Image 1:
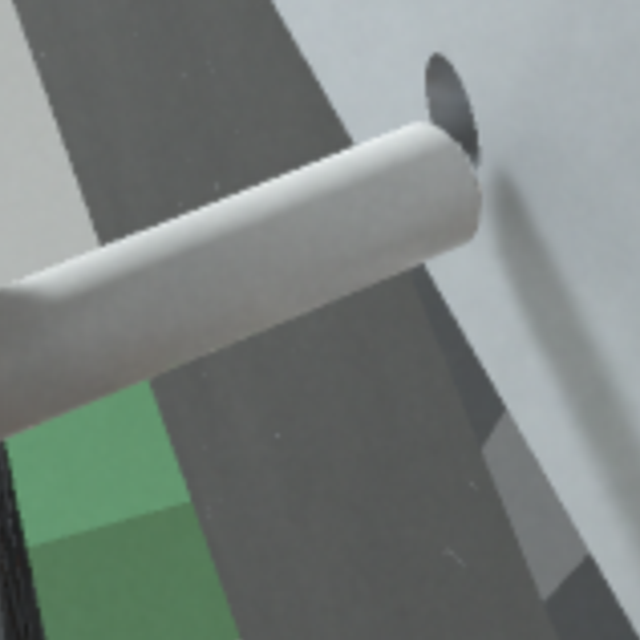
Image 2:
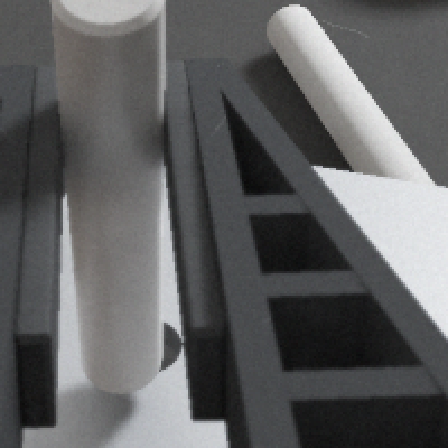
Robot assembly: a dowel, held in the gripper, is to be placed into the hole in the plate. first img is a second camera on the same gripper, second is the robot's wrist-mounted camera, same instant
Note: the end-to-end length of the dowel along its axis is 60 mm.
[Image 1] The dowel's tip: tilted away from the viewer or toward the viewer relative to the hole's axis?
away
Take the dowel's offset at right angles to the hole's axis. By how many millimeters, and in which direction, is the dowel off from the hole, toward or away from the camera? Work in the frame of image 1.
3.5 mm toward the camera
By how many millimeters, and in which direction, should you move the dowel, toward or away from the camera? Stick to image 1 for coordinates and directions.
3.5 mm away from the camera
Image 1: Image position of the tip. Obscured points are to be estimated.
(445, 181)
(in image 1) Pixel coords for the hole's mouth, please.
(451, 118)
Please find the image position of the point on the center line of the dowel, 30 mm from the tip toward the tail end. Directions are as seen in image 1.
(76, 333)
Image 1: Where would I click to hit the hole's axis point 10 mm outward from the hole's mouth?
(319, 156)
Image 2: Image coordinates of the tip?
(121, 360)
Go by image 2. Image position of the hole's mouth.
(141, 345)
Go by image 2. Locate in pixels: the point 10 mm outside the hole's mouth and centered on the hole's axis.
(137, 282)
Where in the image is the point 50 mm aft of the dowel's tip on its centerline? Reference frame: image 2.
(110, 70)
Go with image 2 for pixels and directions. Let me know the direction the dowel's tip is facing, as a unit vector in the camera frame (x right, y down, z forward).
[0.03, 0.65, 0.76]
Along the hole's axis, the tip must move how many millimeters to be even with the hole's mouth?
2.7 mm
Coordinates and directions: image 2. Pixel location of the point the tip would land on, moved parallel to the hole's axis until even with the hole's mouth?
(122, 377)
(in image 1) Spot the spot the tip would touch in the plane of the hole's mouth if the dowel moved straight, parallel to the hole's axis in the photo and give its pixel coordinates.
(482, 171)
